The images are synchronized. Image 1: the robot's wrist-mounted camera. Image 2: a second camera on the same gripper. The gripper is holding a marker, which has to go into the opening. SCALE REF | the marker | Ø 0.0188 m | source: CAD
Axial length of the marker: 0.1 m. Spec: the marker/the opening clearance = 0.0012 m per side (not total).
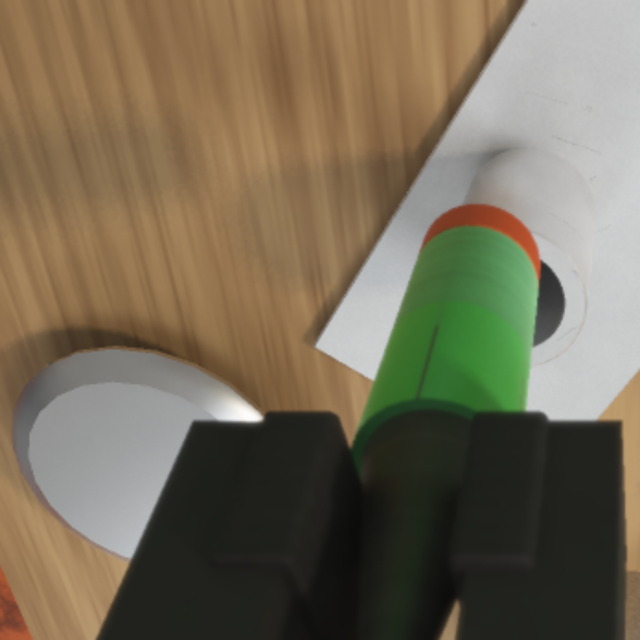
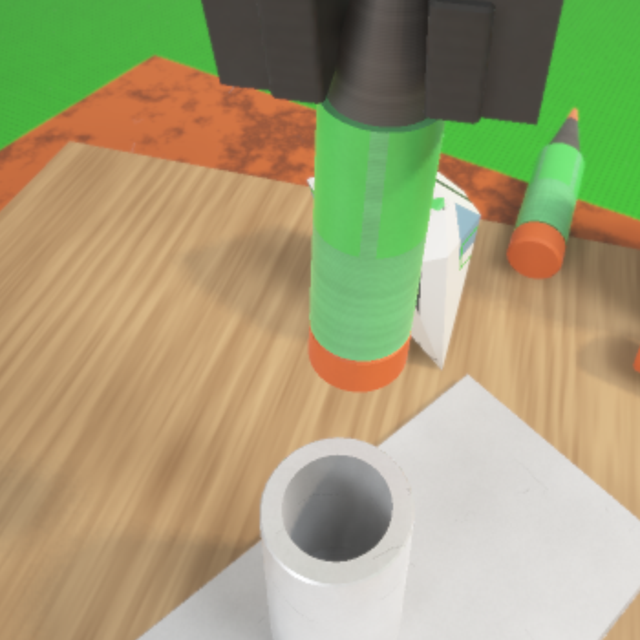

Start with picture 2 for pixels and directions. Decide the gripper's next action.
Tilt the marker's rear end 2° left, pivoting on its leading end. Move the marker 3.1 mm left and 17.7 mm closer to the camera. Then push it straight in.
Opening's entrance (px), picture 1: [509, 301]
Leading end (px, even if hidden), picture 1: [481, 258]
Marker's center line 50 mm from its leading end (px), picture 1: [444, 428]
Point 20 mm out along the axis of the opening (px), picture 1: [497, 351]
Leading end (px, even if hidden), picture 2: [357, 353]
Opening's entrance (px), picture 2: [337, 505]
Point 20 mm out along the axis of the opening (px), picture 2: [338, 445]
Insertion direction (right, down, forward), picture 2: [-0.05, 0.79, 0.61]
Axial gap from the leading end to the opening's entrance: 22.7 mm
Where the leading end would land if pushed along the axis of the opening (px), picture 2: [355, 423]
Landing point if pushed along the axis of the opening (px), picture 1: [498, 208]

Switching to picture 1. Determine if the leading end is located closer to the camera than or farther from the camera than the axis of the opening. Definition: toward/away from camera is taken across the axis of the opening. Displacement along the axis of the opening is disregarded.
Closer

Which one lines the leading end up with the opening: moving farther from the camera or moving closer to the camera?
Farther
